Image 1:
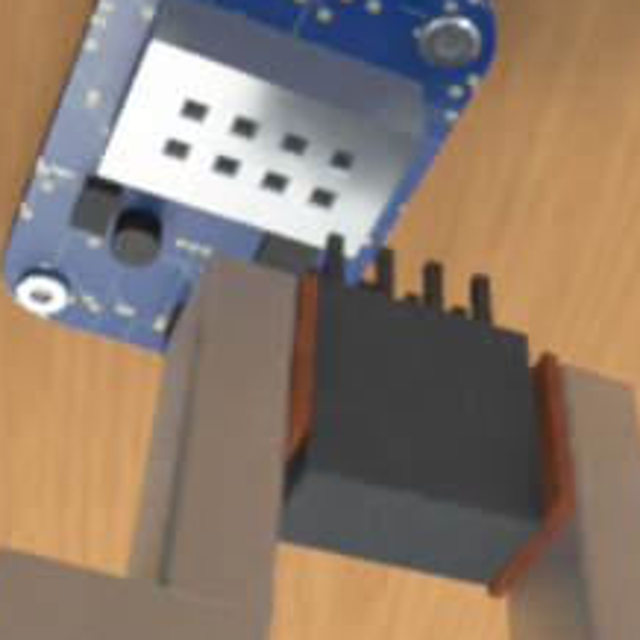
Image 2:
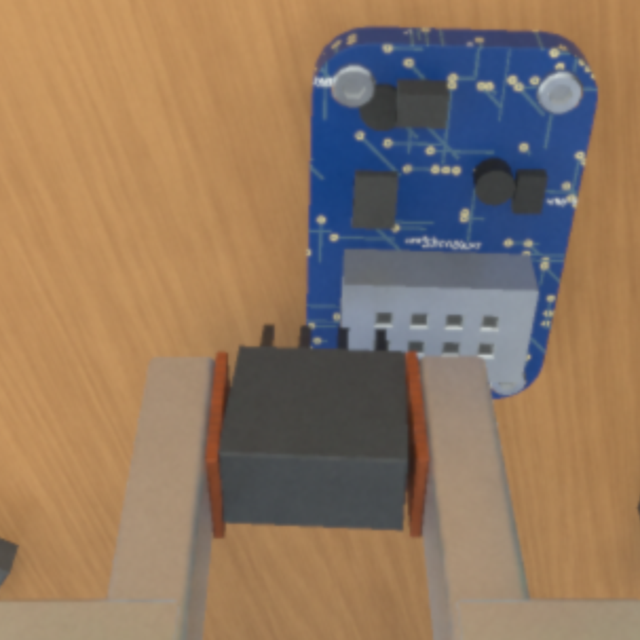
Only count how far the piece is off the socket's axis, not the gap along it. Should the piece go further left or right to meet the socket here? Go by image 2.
right

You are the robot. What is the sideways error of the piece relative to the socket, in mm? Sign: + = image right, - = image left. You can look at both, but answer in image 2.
-15.7 mm

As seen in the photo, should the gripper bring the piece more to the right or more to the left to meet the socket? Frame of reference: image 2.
It should bring it more to the right.

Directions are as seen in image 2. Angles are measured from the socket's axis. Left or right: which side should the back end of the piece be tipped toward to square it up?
Right

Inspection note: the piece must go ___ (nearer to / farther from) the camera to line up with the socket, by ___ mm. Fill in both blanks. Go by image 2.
Farther from, 4.5 mm

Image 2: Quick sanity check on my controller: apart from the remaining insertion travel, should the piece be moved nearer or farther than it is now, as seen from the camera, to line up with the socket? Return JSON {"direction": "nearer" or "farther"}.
{"direction": "farther"}

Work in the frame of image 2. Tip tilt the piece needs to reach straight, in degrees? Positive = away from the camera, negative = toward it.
-4°

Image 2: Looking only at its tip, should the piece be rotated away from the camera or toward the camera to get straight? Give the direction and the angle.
Toward the camera, 4°
